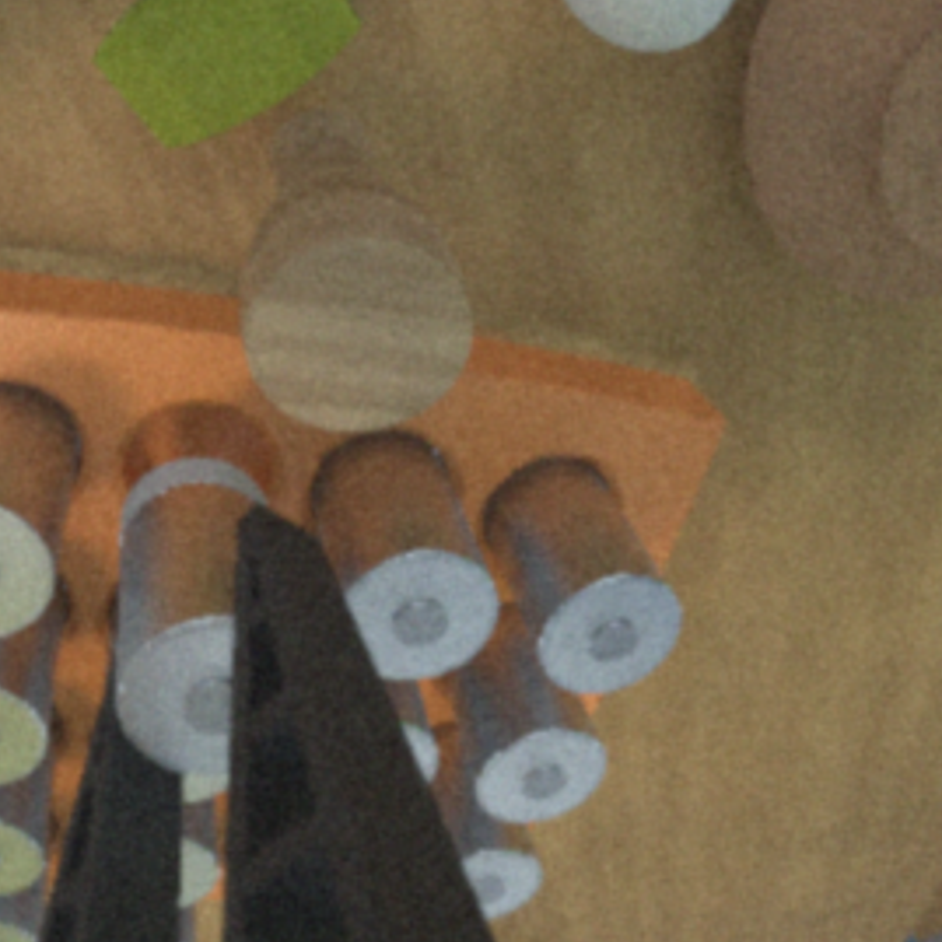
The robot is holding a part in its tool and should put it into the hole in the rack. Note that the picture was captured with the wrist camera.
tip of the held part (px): (195, 525)
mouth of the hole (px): (197, 477)
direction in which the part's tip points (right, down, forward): [-0.12, -0.49, 0.86]
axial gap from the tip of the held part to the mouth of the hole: 12 mm
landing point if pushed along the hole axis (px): (195, 488)
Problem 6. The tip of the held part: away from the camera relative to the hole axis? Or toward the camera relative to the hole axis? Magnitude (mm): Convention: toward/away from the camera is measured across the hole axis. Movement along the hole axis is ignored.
away, 2 mm
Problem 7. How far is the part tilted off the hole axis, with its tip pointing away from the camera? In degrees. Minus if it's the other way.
6
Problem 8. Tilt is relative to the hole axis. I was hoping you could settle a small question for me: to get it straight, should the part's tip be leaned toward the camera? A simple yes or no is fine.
Yes
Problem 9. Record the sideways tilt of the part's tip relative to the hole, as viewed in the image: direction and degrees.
Left, 3°
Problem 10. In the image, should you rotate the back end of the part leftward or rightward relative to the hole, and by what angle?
Leftward, 3°
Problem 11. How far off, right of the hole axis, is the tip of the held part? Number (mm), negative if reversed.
0
